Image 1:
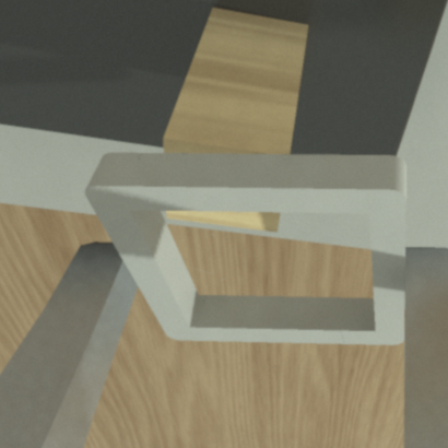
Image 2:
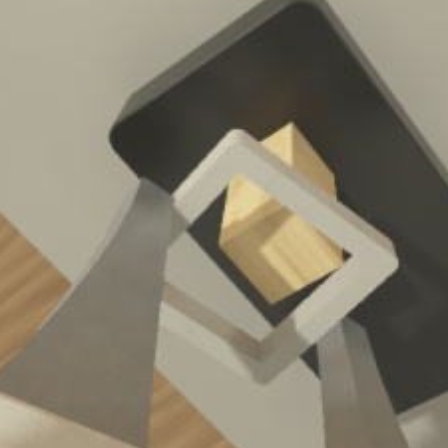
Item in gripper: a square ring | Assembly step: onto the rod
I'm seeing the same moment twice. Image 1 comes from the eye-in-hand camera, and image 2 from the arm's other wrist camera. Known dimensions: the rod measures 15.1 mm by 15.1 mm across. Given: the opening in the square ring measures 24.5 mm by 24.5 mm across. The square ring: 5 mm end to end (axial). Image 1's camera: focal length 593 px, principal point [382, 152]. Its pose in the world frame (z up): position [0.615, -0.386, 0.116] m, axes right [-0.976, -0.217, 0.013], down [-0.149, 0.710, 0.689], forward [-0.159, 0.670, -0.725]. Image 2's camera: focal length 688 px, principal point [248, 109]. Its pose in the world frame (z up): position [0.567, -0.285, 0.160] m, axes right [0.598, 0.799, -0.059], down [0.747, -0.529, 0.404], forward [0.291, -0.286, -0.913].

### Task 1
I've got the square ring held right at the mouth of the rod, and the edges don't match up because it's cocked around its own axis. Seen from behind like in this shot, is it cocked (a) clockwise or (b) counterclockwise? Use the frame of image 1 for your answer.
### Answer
b

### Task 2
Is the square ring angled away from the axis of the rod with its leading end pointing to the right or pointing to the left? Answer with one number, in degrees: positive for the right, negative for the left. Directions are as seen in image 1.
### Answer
1.9

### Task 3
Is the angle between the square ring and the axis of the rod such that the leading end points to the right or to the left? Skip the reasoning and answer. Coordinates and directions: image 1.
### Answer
Right

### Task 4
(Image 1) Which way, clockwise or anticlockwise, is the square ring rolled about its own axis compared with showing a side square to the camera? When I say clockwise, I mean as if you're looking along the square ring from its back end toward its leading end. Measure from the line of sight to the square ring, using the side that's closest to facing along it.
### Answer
Anticlockwise

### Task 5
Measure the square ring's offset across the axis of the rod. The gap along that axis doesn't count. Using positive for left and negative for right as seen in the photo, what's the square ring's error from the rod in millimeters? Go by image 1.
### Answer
-7.3 mm

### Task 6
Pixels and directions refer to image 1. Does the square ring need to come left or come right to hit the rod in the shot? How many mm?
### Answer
Left, 7.3 mm

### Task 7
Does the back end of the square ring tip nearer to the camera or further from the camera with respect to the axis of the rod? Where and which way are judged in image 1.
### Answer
Further

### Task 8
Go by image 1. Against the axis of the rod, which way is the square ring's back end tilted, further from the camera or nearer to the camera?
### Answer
Further
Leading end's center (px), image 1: [274, 243]
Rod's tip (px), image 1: [224, 189]
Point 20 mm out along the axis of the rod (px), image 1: [191, 327]
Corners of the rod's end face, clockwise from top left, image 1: [163, 138], [289, 156], [277, 232], [166, 218]
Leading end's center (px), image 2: [250, 255]
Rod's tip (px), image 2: [281, 255]
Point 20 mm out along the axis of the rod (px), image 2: [278, 338]
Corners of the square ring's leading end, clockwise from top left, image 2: [235, 123], [396, 243], [262, 366], [106, 266]
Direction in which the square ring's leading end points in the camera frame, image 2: [0.00, -0.41, 0.91]
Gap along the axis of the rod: 8.1 mm
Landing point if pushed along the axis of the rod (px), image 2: [253, 226]
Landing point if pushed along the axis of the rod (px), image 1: [281, 194]
